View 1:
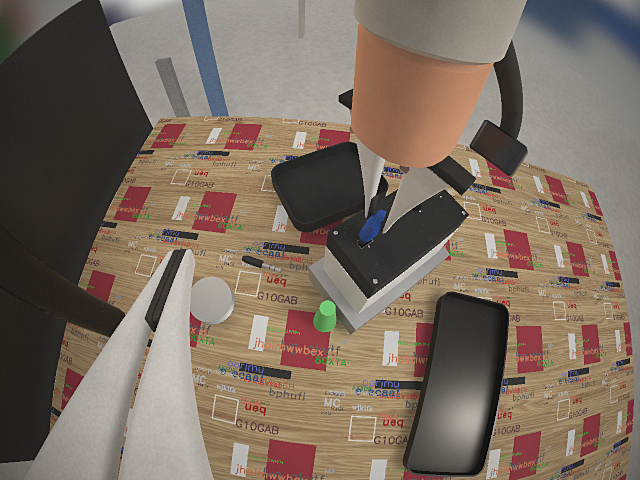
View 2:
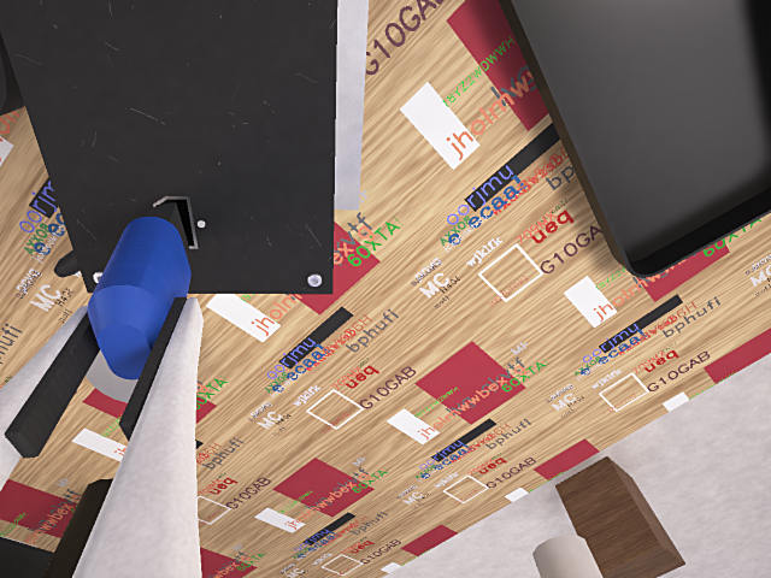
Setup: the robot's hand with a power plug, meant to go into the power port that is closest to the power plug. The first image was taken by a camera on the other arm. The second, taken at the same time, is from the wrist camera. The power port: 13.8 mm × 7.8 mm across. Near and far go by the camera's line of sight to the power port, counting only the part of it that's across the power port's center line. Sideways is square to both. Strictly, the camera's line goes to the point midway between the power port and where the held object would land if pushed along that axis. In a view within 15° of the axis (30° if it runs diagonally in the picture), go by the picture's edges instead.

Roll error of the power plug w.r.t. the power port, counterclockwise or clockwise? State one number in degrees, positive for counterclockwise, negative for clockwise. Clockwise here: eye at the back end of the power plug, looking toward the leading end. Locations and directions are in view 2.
6
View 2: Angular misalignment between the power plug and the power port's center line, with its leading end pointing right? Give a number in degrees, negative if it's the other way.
-7
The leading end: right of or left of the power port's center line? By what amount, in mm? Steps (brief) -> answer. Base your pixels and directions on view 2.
Leading end at (167,227), power port at (175,223)
Gap along the axis ≈ 3.2 mm
Pushed straight in, it lands at (171,222)
Its miss has a component of 3.6 px left
Scale that way ≈ 4.09 px/mm
Offset = 3.6 / 4.09 = 0.9 mm
Answer: 0.9 mm left
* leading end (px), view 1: (364,238)
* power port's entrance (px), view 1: (364,241)
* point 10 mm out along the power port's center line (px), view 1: (366,236)
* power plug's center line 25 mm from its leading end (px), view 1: (371,228)
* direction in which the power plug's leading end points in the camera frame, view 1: [-0.13, 0.34, 0.93]
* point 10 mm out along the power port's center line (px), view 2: (164,239)
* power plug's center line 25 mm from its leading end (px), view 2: (152,276)
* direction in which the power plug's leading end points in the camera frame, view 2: [-0.25, -0.53, 0.81]
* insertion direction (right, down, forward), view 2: [-0.10, -0.54, 0.83]
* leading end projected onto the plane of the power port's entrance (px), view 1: (363,240)
